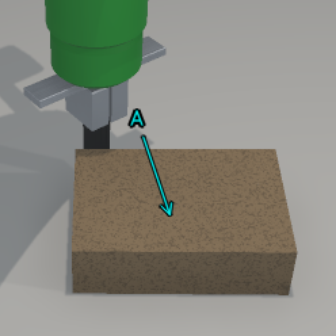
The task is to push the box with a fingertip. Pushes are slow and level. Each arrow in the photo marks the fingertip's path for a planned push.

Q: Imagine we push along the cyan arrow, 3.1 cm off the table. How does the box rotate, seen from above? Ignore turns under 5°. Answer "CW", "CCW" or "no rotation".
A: CCW
